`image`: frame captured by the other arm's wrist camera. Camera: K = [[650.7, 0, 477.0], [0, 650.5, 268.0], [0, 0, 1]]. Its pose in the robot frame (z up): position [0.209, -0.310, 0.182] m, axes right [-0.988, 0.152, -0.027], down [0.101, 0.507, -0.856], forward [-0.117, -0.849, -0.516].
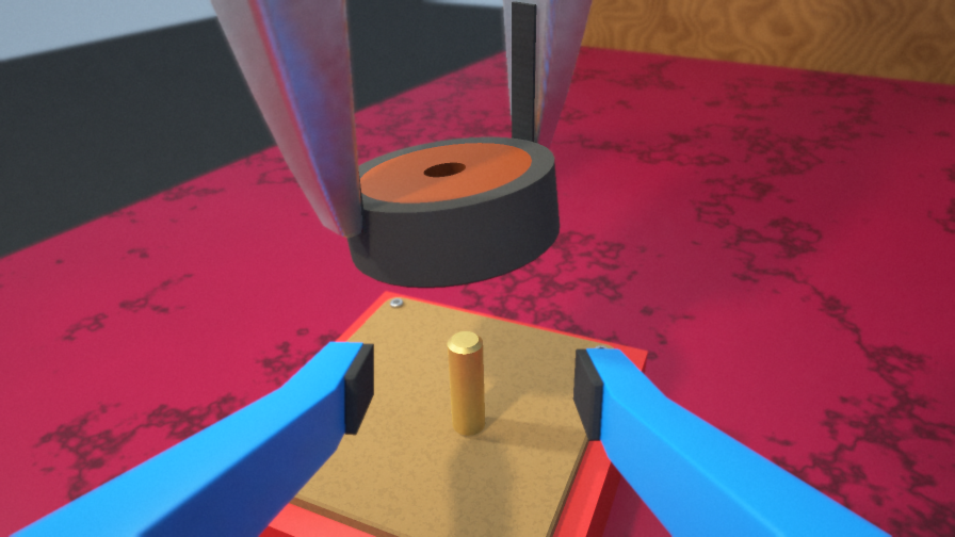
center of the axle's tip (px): (464, 339)
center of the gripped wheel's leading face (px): (455, 238)
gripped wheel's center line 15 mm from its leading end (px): (445, 175)
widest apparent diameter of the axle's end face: 27 px
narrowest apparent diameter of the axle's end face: 16 px
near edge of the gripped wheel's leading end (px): (456, 288)
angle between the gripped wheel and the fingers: 7.3°
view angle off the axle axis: 52.8°
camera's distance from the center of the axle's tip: 16.1 cm
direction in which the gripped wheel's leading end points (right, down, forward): [0.13, 0.88, 0.45]
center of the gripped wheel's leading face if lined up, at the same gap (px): (460, 241)
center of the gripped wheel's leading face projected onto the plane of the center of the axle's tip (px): (460, 336)
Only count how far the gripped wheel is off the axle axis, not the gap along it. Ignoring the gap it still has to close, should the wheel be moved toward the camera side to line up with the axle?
Yes
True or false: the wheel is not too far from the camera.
False
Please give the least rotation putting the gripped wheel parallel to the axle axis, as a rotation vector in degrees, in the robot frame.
[-5, -5, 0]
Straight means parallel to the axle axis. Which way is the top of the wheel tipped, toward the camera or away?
away
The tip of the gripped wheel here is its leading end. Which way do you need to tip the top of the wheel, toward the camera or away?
toward
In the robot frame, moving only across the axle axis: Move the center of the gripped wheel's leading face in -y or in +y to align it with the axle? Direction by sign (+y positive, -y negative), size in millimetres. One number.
+1.2
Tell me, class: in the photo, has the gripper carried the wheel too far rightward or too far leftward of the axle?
It has carried it too far leftward.
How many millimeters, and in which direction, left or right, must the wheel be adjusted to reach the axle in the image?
1.0 mm, right
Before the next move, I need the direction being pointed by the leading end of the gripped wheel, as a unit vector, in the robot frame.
[-0.09, 0.09, -0.99]
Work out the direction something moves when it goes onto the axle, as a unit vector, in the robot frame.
[0.00, 0.00, -1.00]
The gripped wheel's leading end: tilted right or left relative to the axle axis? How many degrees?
right, 5.8°
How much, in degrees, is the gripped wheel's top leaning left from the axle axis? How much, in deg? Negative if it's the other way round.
+5.8
